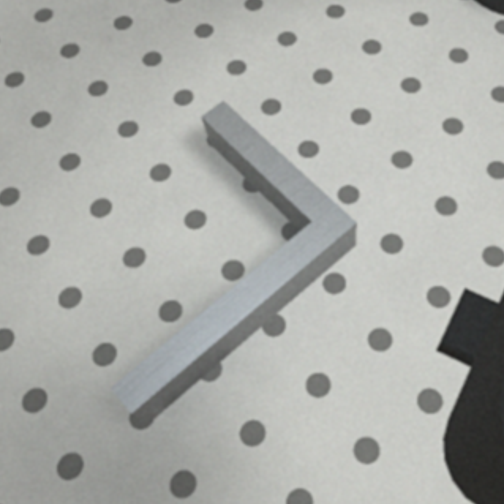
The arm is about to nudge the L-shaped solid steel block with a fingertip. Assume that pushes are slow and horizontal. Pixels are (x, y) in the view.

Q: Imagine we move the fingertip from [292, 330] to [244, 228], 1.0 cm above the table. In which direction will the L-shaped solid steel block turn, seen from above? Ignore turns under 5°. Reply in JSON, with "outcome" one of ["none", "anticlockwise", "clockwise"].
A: {"outcome": "none"}
